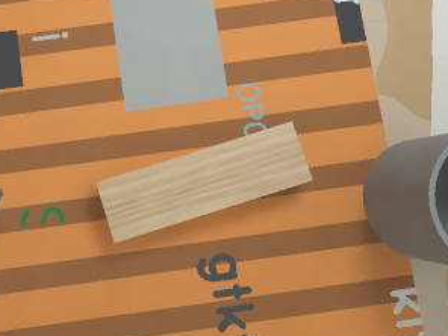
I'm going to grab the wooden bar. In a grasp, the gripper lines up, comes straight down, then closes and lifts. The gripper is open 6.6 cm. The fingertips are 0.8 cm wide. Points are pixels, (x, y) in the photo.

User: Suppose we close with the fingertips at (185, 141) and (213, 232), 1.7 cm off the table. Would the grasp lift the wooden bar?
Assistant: Yes.
